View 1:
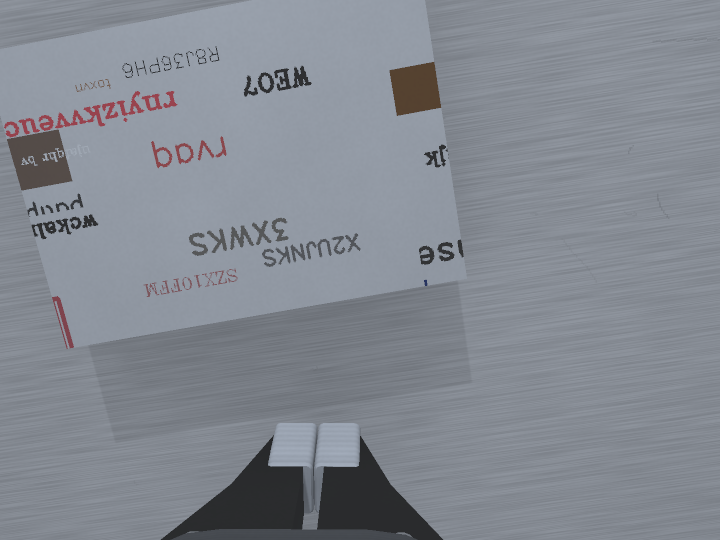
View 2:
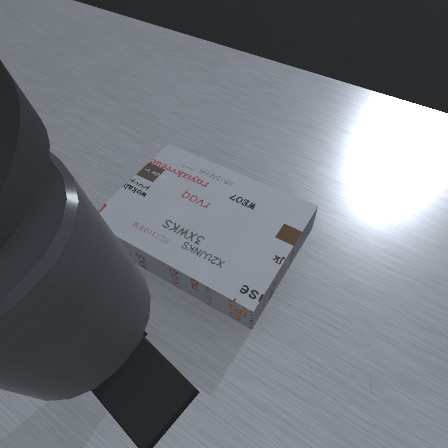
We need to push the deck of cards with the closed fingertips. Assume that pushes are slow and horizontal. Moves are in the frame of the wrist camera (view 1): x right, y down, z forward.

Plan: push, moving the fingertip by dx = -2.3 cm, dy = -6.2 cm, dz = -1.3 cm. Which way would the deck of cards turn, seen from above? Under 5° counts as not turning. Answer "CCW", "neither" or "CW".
CW
